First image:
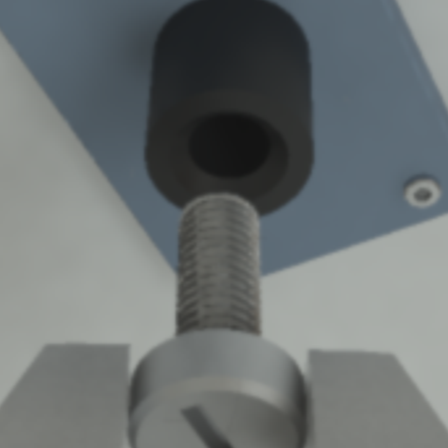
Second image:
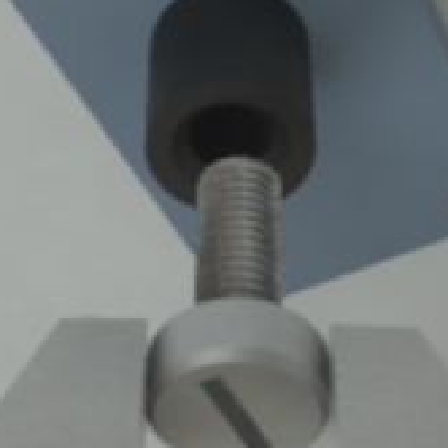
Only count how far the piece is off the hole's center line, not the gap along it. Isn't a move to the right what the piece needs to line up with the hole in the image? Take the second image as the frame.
No
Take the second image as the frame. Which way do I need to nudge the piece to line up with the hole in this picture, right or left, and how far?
Left, 0.8 mm
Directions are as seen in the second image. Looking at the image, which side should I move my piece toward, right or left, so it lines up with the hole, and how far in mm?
Left, 0.8 mm
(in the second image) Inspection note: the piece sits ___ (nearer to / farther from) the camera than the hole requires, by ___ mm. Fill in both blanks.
Nearer to, 1.7 mm
